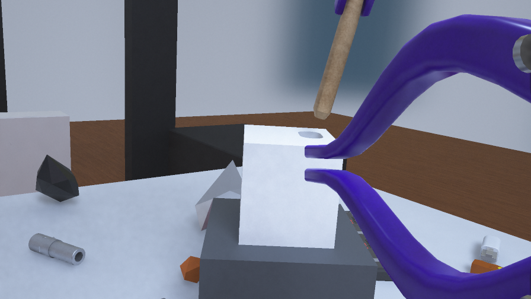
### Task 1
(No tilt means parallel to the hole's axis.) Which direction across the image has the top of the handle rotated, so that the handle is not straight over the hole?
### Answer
Right

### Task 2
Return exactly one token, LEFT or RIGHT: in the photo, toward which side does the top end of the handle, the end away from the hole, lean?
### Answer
RIGHT

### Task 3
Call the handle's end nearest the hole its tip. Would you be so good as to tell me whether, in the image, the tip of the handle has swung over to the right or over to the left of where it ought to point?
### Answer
It has swung 12° over to the left.

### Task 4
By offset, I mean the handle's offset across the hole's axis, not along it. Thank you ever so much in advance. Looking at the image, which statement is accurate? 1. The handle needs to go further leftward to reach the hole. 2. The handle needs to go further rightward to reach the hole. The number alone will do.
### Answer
1

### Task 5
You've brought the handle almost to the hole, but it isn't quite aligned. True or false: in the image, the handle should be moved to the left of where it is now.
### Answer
True
